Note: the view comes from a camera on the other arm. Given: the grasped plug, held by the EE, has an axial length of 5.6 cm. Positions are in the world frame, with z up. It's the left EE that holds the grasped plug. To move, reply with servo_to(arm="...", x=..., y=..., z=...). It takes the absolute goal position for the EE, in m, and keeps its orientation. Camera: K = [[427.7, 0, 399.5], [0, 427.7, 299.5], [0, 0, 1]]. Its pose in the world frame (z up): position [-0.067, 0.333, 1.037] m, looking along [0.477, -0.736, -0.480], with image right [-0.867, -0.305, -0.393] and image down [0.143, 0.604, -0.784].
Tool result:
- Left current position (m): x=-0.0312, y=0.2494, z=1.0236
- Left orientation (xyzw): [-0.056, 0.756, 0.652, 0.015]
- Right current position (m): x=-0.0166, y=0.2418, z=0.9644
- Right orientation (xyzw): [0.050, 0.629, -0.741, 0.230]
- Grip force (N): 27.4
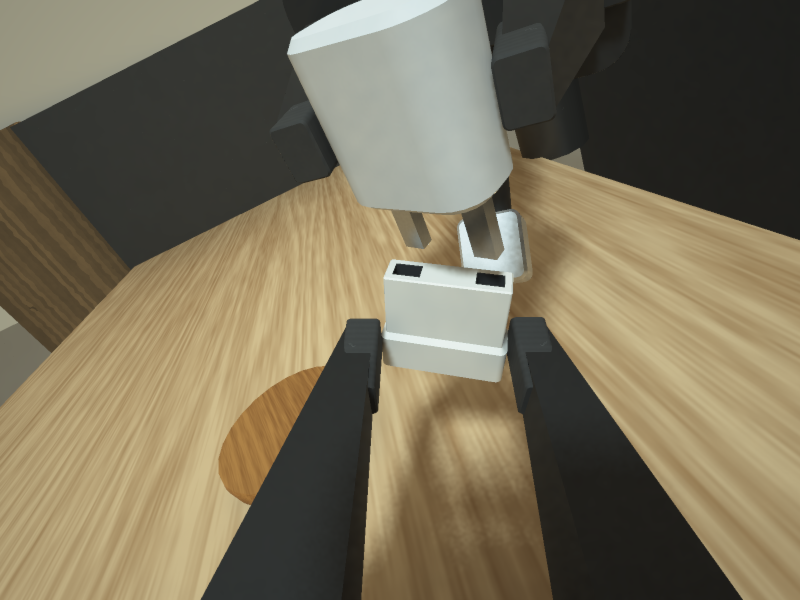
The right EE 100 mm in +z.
servo_to(arm="right", x=-0.0166, y=0.2418, z=1.0644)
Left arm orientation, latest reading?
[-0.056, 0.756, 0.652, 0.015]
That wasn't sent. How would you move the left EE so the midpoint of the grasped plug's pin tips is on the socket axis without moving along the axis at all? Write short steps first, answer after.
Now at x=-0.0312, y=0.2494, z=1.0236
Move by x=0.0000, y=0.0035, z=-0.0001
x: -0.0312 + 0.0000 = -0.0312
y: 0.2494 + 0.0035 = 0.2529
z: 1.0236 - 0.0001 = 1.0235
So: servo_to(arm="left", x=-0.0312, y=0.2529, z=1.0235)
